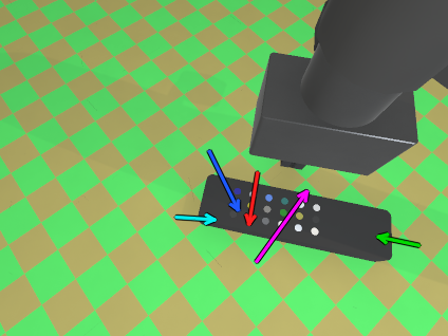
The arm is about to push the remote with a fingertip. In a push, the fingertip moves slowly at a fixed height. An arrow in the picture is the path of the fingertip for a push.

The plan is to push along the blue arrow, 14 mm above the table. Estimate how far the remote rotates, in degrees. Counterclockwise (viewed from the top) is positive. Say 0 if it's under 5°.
19
